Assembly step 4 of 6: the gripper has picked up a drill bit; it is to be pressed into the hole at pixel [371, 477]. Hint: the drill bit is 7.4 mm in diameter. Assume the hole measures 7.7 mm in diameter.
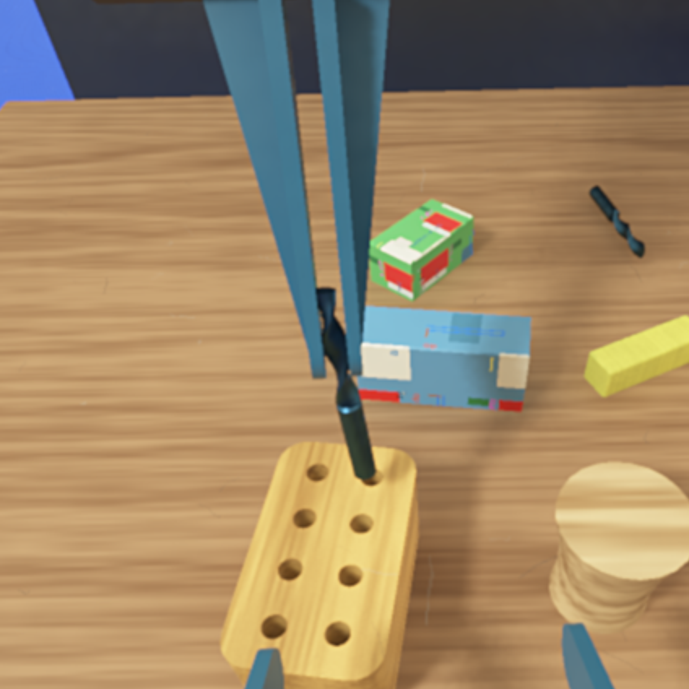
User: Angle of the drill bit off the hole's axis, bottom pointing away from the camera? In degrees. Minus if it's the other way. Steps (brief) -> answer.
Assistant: If it were straight, the drill bit would be seen about 38° from end-on
It's seen about 45° from end-on
Its rear end leans 45 - 38 = 7° further from the camera, so its bottom points nearer to the camera
=> -7
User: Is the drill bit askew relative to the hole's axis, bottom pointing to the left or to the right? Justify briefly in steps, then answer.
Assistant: Bottom at [365, 473]
50 mm back along its center line: [333, 340]
If it were straight, that would be at [347, 354]
The difference has a component of 12.2 px to the left
At about 3.91 px/mm, that's 12.2 / 3.91 = 3.1 mm
Its rear end leans asin(3.1 / 50) = 4° that way, so its bottom points to the right
=> right
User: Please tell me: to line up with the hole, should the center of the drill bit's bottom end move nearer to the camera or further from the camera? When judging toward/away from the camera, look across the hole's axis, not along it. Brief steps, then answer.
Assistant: Bottom at [365, 473], hole at [371, 477]
Gap along the axis ≈ 11.7 mm
Pushed straight in, it lands at [368, 494]
Its miss has a component of 16.7 px nearer to the camera
Scale that way ≈ 2.43 px/mm
Offset = 16.7 / 2.43 = 6.9 mm
=> further
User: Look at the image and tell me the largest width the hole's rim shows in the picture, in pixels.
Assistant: 23
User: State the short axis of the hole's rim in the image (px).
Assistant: 18
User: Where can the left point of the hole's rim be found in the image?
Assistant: [360, 478]
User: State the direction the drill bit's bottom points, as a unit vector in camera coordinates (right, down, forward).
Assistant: [0.10, 0.70, 0.70]
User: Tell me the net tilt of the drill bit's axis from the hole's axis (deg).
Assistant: 8
